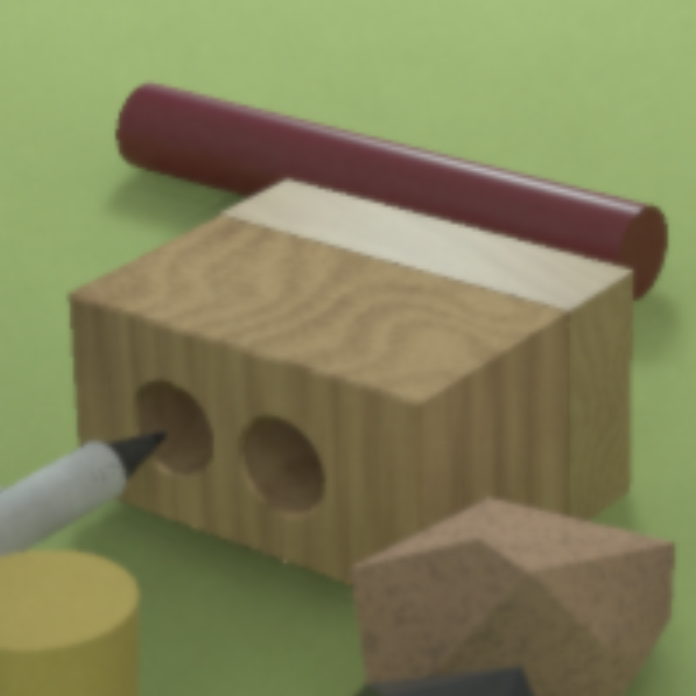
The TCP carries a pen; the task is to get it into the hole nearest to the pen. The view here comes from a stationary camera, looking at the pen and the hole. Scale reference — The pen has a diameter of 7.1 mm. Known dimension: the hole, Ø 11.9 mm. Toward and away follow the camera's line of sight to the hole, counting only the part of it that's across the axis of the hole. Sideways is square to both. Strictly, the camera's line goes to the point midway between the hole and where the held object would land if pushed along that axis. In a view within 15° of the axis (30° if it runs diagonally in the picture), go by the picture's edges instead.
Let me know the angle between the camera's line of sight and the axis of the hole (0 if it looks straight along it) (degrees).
48°
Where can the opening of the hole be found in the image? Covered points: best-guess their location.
(172, 430)
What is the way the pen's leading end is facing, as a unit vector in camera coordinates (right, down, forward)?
[0.63, -0.32, 0.71]
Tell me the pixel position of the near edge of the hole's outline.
(201, 413)
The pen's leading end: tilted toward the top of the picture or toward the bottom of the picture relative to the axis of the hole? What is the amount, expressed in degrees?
0°
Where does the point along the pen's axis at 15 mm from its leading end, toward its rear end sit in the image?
(81, 482)
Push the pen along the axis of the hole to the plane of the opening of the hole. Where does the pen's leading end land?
(166, 432)
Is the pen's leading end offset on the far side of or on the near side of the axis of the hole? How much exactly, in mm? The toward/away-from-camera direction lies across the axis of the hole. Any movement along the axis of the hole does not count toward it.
far side, 1.1 mm
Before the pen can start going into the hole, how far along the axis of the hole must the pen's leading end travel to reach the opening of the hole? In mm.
0.2 mm
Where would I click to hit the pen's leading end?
(165, 433)
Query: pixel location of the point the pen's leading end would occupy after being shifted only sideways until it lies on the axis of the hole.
(171, 431)
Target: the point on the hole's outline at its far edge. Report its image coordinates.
(143, 447)
